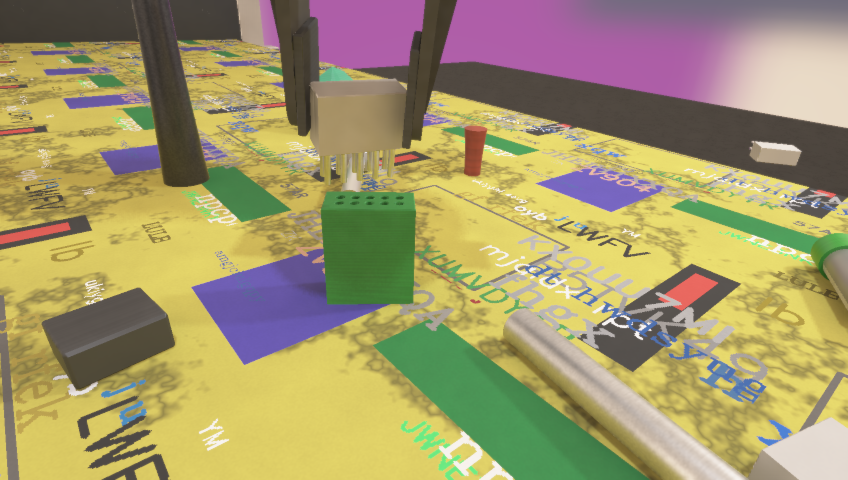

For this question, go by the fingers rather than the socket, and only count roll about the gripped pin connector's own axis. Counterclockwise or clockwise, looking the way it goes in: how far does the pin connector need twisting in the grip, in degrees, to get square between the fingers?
clockwise, 26 degrees

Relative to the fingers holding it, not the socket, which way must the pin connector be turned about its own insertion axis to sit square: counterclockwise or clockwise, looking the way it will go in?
Clockwise

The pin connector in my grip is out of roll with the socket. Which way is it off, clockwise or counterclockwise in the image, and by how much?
Counterclockwise, by 21°.

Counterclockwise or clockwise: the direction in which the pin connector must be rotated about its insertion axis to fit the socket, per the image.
clockwise

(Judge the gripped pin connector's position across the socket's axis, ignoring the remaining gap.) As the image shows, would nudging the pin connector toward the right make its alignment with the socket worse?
No

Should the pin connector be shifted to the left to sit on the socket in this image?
No

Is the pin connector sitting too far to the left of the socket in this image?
Yes

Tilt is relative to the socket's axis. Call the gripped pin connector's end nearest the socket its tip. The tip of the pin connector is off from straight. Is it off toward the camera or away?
away

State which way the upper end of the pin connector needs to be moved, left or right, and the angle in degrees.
Left, 3 degrees

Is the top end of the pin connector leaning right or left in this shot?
Right.

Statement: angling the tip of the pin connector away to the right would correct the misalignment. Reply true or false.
true

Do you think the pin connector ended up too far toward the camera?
Yes

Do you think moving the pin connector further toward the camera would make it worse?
Yes

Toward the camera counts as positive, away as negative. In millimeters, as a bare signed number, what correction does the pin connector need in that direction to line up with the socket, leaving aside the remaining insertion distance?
-7.8
